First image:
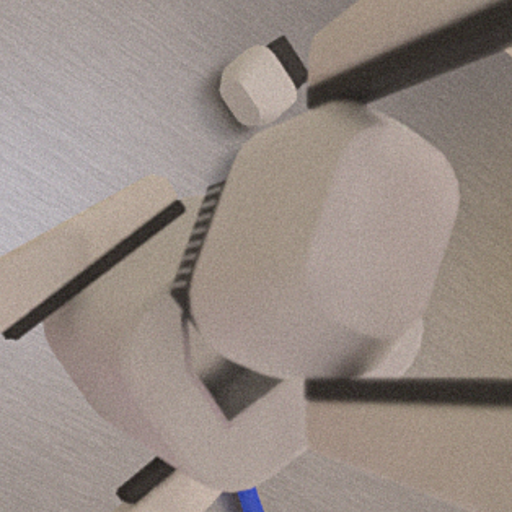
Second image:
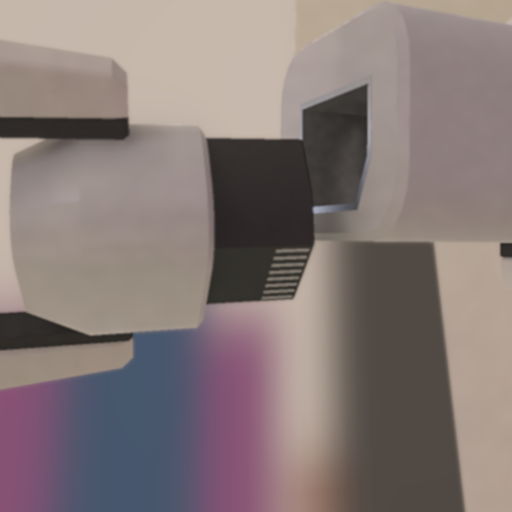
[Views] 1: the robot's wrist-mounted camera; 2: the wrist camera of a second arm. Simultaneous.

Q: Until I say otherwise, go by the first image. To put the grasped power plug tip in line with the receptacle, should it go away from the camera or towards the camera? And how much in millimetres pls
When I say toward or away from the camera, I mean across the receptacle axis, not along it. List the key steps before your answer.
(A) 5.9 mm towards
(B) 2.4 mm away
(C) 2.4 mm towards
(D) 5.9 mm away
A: The first image: tip at [235, 262], receptacle at [262, 329]
The second image: tip at [296, 228], receptacle at [332, 151]
Let g be the gap along the axis, d the offset away from the first image's camera, and s the offset downward in the first image
s ≈ -6.7 mm
In the first image it looks -4.4 mm out along the axis: 0.37 g + 0.93 d + 0.06 s = -4.4
In the second image it looks 3.4 mm out along the axis: 0.91 g + 0.33 d - 0.25 s = 3.4
Solving: g = 4.0 mm, d = -5.9 mm
Final answer: D
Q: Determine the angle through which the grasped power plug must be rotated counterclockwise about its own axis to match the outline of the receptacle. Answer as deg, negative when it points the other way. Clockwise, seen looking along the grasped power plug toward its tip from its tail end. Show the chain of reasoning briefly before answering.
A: Across its tip, its midline runs from [208, 338] to [262, 187]
Matched to the receptacle, that would run from [174, 310] to [293, 216]
So it's rolled about 32° counterclockwise
Final answer: -32
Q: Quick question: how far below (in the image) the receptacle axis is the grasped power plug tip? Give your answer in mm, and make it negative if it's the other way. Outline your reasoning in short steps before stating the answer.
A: Tip at [235, 262], receptacle at [262, 329]
Gap along the axis ≈ 4.1 mm
Pushed straight in, it lands at [222, 260]
Its miss has a component of 60.7 px up in the image
Scale that way ≈ 9.11 px/mm
Offset = 60.7 / 9.11 = 6.7 mm
Final answer: -6.7
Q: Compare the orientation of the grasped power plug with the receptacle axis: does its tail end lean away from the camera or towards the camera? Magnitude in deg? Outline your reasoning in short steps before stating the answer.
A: Tip at [235, 262]
20 mm back along its center line: [333, 242]
If it were straight, that would be at [312, 269]
The difference has a component of 16.9 px away from the camera
At about 10.31 px/mm, that's 16.9 / 10.31 = 1.6 mm
Its tail end leans asin(1.6 / 20) = 5° that way, so its tip points towards the camera
Final answer: 5° away
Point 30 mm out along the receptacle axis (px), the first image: [389, 359]
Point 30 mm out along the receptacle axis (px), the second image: [48, 130]
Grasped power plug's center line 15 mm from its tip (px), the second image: [159, 232]
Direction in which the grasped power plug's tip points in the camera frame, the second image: [0.94, -0.03, 0.34]
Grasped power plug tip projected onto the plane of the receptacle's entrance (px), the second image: [329, 228]
